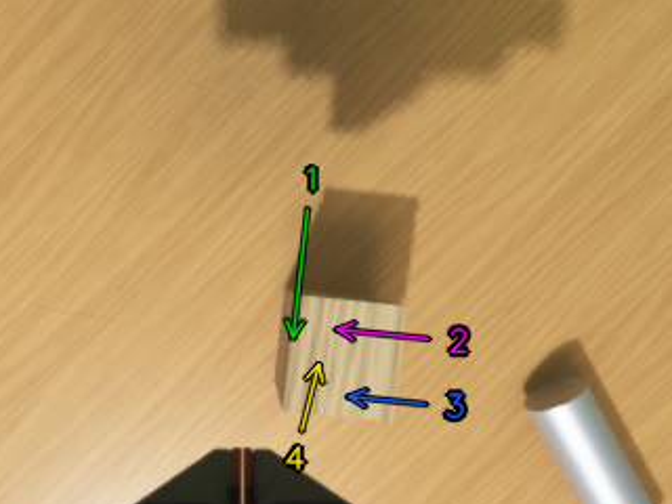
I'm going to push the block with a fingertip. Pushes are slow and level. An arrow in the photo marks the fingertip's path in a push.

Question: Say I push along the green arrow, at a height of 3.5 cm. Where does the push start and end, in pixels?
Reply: From (307, 208) to (293, 337)

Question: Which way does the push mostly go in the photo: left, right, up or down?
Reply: down

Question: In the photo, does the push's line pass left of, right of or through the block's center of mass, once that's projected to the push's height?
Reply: Left of it

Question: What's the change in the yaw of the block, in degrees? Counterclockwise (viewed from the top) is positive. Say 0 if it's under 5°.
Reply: 41
